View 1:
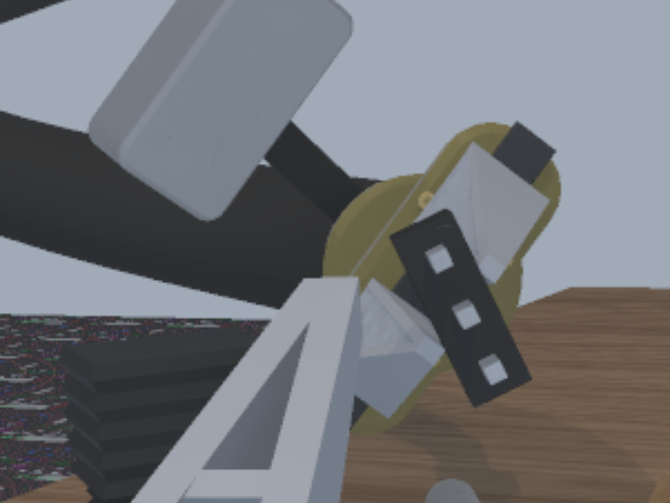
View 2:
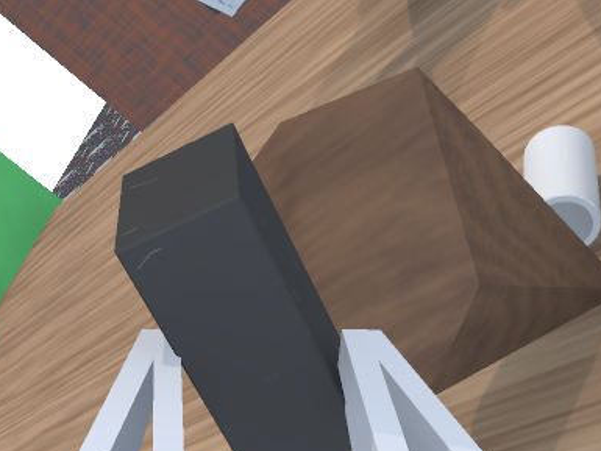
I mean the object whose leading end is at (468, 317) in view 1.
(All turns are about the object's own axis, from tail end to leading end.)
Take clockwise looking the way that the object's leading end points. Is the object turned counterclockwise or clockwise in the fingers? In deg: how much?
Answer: counterclockwise, 28°
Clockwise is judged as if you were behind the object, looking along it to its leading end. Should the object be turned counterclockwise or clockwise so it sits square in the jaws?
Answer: clockwise
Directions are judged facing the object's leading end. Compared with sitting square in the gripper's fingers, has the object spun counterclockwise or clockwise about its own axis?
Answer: clockwise
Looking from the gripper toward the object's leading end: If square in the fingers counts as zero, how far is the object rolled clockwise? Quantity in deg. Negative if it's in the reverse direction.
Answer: -28
